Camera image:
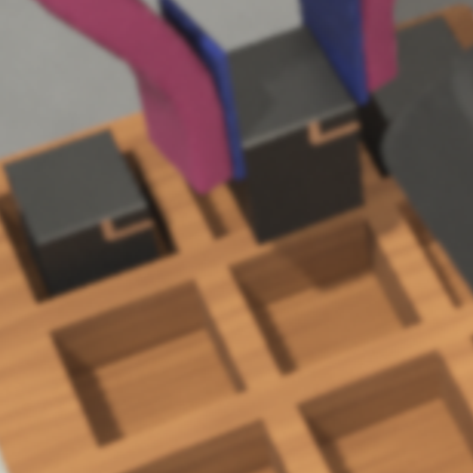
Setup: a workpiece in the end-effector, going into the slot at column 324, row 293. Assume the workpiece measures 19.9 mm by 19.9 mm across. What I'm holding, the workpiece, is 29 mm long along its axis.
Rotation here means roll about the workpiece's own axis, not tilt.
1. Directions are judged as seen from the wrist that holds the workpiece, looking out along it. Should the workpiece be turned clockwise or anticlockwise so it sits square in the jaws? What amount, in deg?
14 degrees anticlockwise
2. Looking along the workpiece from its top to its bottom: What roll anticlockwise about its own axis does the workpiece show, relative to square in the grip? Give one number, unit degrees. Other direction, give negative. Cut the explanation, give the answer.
-14
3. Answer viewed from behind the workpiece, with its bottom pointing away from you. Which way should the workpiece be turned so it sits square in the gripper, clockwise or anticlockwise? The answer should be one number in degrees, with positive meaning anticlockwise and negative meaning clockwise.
14
